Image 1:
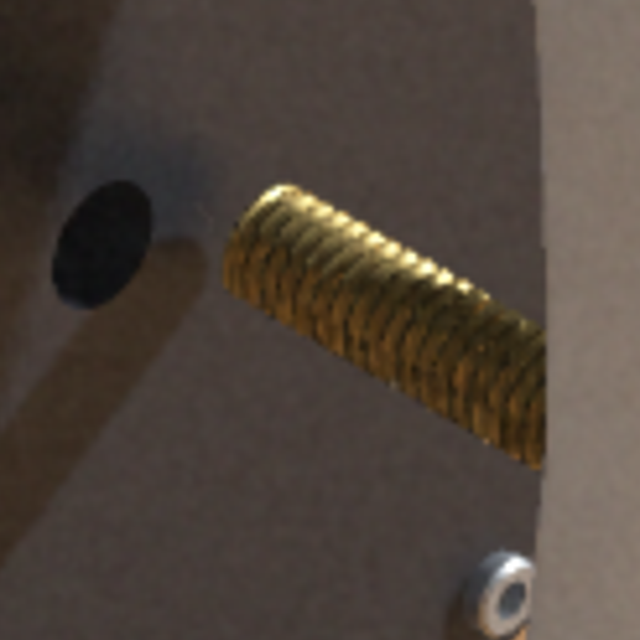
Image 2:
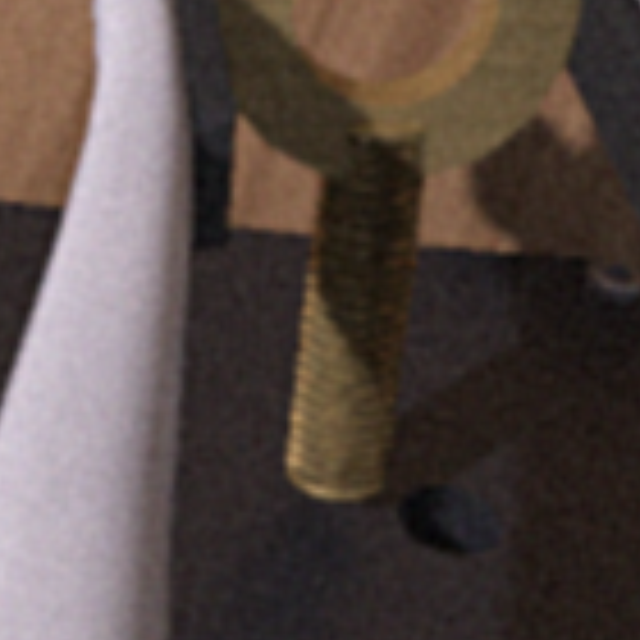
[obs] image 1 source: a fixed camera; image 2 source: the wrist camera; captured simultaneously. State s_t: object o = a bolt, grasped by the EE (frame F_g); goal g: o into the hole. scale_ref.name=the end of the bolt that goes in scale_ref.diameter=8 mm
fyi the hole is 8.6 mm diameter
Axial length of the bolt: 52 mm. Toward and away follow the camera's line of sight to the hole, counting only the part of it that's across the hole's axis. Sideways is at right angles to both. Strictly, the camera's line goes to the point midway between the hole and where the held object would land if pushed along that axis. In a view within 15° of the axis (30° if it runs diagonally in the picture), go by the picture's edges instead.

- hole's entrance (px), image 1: [102, 245]
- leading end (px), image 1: [259, 238]
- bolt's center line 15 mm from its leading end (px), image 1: [458, 352]
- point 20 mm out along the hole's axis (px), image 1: [352, 371]
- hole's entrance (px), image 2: [450, 519]
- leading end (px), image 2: [336, 473]
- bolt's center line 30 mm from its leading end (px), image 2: [378, 118]
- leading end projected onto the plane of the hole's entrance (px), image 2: [327, 506]
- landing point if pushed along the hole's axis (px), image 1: [216, 217]
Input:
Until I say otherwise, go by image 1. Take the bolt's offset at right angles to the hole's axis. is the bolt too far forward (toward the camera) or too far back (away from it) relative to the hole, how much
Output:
too far back, 9 mm
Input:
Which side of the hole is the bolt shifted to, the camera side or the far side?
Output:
The far side, 9 mm.
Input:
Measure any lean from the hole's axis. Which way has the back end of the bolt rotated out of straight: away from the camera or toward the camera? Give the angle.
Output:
Away from the camera, 9°
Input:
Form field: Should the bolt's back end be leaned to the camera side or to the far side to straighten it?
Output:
The back end should be leaned 9° to the camera side.
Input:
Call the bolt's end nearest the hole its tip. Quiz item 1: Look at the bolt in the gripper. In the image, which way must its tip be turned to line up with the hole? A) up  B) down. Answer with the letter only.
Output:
B
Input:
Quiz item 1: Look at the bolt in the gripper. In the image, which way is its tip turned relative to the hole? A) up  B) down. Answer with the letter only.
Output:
A
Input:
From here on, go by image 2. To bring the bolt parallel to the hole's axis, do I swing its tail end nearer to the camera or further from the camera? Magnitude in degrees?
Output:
nearer, 5 degrees
